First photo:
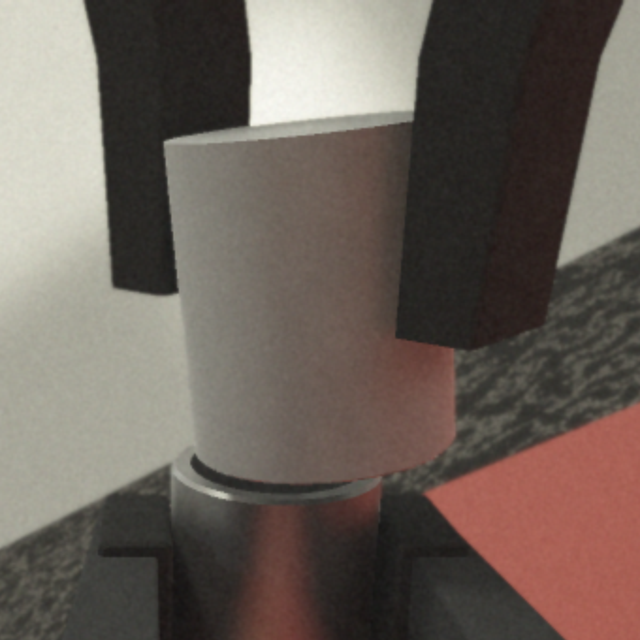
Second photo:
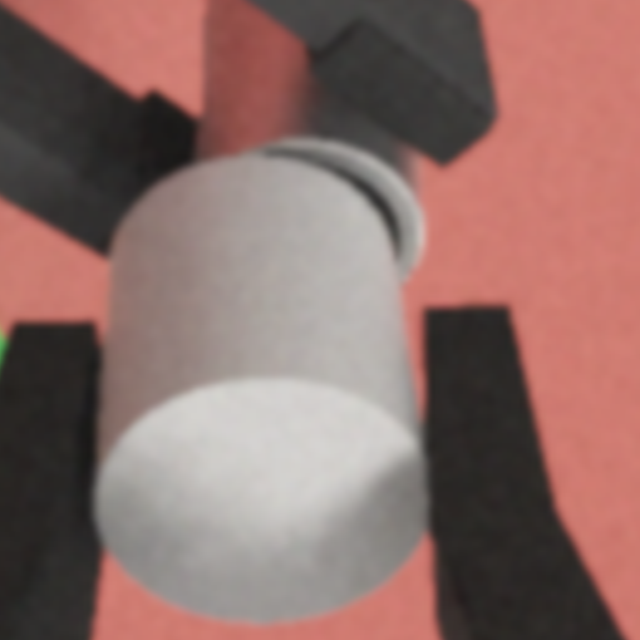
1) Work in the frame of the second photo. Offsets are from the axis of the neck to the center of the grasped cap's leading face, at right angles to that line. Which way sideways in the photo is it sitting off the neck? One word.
left
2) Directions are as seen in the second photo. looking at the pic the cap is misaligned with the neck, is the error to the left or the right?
to the left
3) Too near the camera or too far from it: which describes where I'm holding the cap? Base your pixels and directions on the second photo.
Too far from it.
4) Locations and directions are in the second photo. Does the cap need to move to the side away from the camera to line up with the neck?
No
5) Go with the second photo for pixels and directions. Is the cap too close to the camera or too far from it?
Too far
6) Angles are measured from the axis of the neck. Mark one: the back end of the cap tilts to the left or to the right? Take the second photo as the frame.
right
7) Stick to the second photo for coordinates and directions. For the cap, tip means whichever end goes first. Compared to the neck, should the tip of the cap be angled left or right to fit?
Right.
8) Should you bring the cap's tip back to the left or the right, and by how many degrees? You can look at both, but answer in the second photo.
The right, 5°
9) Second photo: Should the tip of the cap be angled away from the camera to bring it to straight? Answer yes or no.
no
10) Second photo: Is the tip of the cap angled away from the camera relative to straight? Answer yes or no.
yes
